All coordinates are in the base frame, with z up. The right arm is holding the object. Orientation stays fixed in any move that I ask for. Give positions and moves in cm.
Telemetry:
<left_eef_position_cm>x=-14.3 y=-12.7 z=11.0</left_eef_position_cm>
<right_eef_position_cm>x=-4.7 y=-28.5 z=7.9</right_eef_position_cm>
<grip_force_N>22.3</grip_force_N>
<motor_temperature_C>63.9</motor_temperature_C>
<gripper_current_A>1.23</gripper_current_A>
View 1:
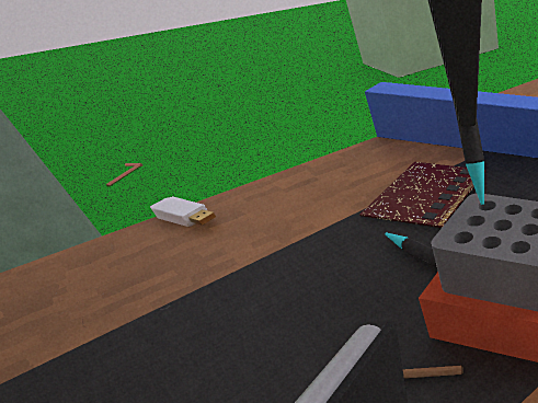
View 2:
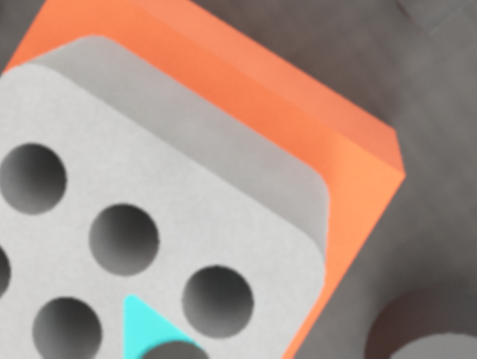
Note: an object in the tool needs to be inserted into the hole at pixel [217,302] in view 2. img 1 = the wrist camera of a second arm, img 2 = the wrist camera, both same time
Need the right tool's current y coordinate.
-28.5
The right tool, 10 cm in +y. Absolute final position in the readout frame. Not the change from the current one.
x=-4.7 y=-18.5 z=7.9
